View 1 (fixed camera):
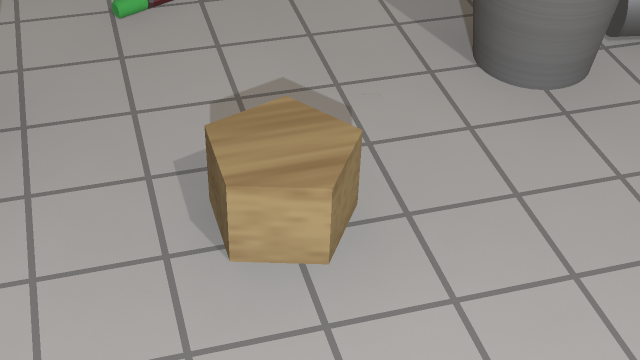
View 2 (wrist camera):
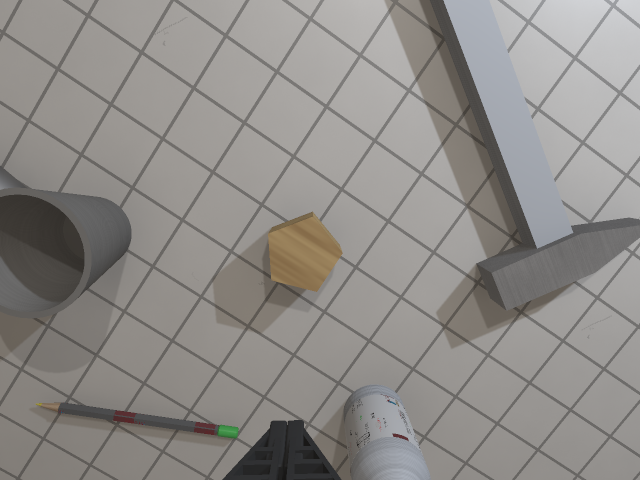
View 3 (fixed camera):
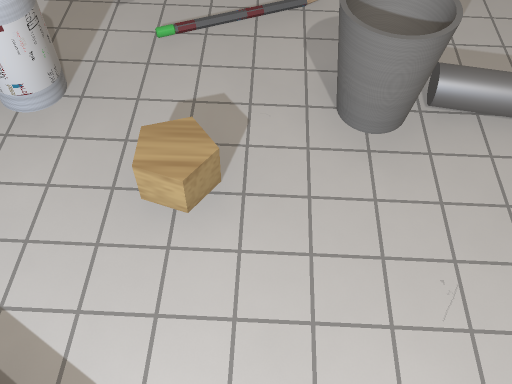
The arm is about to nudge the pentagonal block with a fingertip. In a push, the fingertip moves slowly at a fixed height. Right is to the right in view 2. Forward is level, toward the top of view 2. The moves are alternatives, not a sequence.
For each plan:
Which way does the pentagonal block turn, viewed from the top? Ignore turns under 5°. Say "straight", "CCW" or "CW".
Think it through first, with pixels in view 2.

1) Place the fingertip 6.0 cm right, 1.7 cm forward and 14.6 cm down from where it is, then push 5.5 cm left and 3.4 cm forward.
Center of mass: (302, 251)
Path: (386, 289) to (305, 240)
Looking along the push, its line passes 0.7 cm right of the center of mass.
Pushing on the right turns it counterclockwise.
Answer: CCW

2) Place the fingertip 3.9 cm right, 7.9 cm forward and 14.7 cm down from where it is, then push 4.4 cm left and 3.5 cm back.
Center of mass: (302, 251)
Path: (356, 197) to (290, 250)
Looking along the push, its line passes 0.5 cm right of the center of mass.
Pushing on the right turns it counterclockwise.
Answer: CCW
